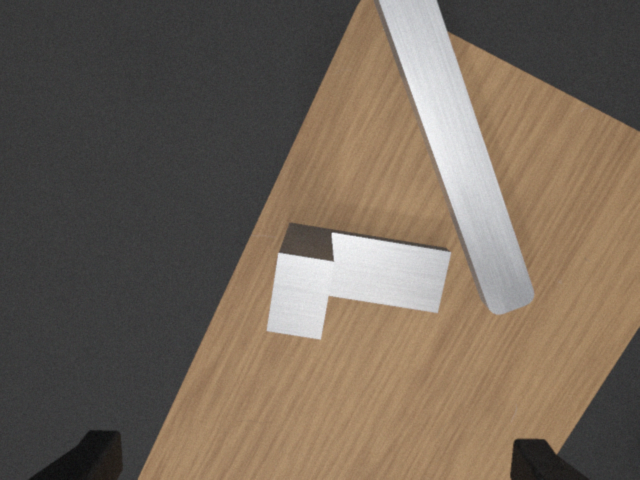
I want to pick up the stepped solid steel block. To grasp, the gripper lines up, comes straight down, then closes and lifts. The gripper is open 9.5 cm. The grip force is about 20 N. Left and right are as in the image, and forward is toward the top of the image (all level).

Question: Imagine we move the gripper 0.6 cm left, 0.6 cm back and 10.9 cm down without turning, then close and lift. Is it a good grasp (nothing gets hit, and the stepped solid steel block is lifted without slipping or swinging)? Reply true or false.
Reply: true

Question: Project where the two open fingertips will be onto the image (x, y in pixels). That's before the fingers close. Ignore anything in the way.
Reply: (201, 318) and (412, 322)

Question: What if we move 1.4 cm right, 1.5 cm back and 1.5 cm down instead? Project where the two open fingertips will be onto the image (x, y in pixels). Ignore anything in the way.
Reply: (198, 467) and (539, 473)
